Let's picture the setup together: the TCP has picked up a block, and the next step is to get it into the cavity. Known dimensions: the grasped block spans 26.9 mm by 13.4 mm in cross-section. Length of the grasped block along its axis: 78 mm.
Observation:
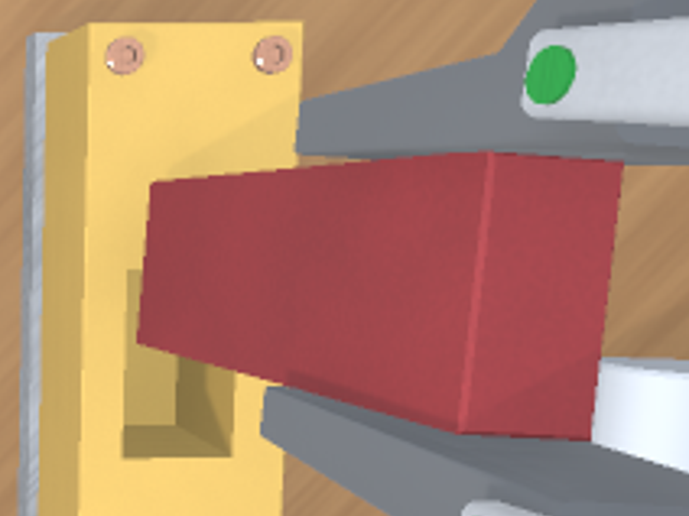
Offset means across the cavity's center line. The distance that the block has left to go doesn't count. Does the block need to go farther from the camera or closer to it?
Farther from the camera, by 6.5 mm.
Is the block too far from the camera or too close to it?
Too close to the camera, by 6.5 mm.
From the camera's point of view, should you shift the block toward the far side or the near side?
The far side
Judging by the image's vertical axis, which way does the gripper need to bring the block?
Down
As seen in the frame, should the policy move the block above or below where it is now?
Below
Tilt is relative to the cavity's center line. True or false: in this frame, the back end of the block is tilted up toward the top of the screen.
True
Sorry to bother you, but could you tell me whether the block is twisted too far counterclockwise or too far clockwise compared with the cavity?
Clockwise
